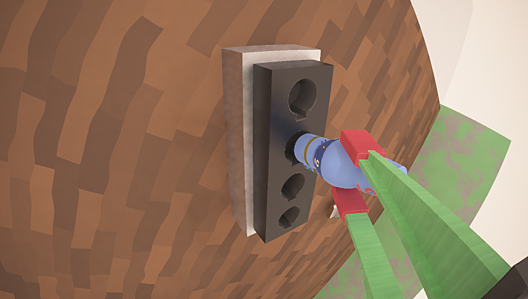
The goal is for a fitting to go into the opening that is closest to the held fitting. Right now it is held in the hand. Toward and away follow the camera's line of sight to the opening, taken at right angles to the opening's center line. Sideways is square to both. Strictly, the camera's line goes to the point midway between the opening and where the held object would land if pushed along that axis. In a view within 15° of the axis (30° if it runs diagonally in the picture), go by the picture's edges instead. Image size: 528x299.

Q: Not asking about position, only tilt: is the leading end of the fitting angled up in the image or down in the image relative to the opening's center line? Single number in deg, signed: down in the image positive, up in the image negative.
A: +9

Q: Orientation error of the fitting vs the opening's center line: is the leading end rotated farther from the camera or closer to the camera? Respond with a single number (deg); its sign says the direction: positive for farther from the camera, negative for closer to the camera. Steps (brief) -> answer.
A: If it were straight, the fitting would be seen about 53° from end-on
It's seen about 41° from end-on
Its tail end leans 53 - 41 = 12° closer to the camera, so its leading end points farther from the camera
So: +12

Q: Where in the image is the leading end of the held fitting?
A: [305, 147]

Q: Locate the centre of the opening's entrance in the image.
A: [298, 146]

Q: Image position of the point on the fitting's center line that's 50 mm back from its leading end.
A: [357, 167]

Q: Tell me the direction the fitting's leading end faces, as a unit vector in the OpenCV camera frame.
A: [-0.47, -0.24, 0.85]

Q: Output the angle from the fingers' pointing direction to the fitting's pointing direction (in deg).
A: 31°

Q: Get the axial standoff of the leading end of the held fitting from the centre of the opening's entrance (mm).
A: 2.8 mm

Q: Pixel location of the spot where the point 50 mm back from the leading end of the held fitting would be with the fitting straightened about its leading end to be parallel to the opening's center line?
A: [357, 184]

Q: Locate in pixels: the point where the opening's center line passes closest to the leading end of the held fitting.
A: [301, 148]
